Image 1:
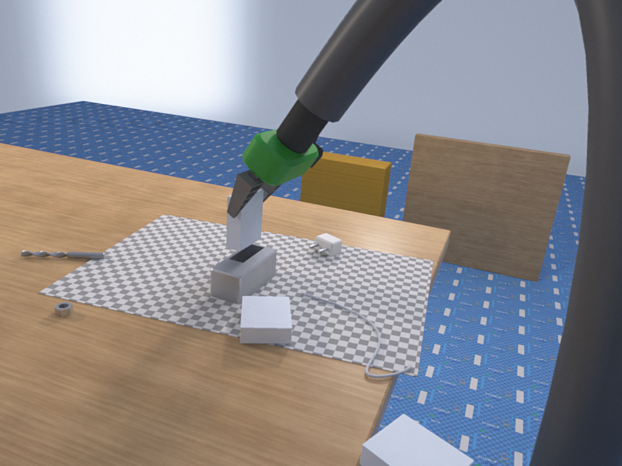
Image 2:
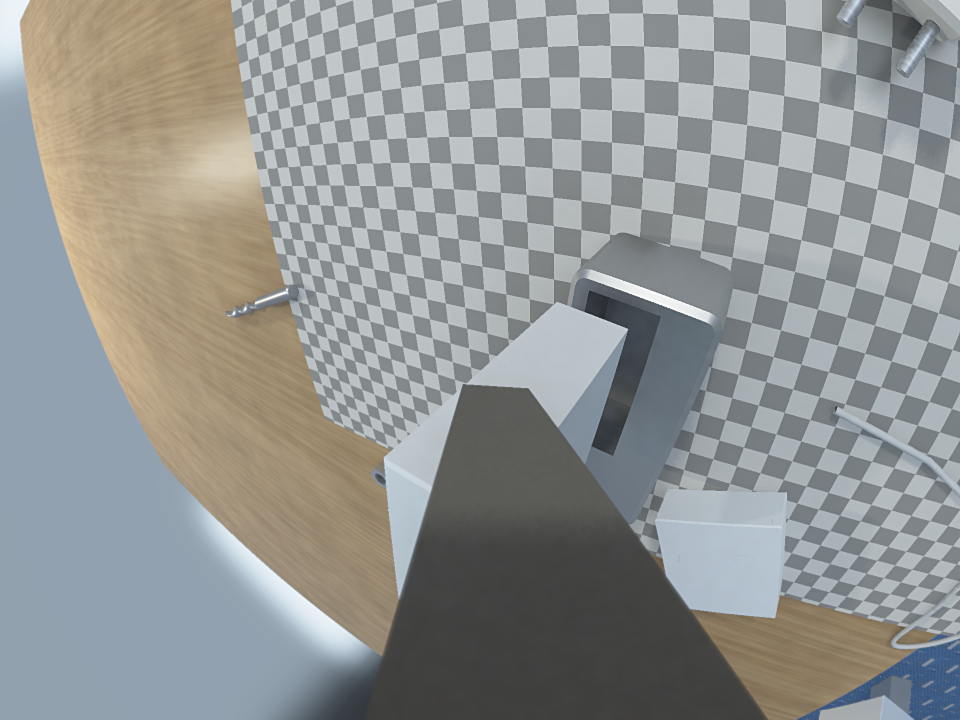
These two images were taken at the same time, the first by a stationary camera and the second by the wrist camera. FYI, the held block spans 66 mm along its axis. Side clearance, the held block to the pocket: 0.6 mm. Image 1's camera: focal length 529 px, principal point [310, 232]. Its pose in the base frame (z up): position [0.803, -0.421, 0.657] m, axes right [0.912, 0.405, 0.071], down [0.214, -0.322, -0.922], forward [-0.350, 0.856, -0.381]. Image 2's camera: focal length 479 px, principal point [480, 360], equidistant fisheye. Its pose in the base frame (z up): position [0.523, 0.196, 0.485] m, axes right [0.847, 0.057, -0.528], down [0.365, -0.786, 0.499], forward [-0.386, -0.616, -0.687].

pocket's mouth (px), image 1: [247, 253]
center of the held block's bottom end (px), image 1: [244, 243]
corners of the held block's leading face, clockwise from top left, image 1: [226, 248], [248, 236], [260, 239], [239, 251]
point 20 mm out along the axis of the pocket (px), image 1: [247, 238]
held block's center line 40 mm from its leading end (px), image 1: [245, 213]
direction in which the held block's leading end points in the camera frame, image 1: [-0.08, 0.94, 0.34]
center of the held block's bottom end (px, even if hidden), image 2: [572, 395]
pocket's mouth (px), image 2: [603, 381]
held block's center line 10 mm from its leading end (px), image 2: [557, 415]
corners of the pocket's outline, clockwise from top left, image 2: [589, 290], [660, 316], [613, 456], [557, 431]
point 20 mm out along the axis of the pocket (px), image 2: [577, 421]
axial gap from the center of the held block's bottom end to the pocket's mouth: 11.7 mm
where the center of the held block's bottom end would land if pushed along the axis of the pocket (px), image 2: [587, 373]
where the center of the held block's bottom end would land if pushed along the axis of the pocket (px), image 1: [243, 252]

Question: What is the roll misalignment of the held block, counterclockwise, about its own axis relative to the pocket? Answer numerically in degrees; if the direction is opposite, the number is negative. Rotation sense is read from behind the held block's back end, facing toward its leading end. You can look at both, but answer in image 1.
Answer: 0

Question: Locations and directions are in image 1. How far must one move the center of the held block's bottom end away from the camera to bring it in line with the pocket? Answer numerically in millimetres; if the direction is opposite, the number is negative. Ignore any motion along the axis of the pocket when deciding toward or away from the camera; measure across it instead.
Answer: -3.0

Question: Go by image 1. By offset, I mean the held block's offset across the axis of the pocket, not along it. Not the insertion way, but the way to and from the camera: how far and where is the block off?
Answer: 3.0 mm too far from the camera

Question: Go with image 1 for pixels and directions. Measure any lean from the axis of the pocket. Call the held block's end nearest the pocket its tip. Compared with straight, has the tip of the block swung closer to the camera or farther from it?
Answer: closer

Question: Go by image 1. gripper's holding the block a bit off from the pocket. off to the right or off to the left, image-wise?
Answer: to the left

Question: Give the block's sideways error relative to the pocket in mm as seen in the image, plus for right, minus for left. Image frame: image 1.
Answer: -4.3 mm

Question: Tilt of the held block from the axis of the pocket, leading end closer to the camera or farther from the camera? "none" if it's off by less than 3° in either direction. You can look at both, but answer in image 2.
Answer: none

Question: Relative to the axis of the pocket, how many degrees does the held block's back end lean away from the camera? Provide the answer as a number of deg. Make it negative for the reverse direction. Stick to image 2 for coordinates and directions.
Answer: -2
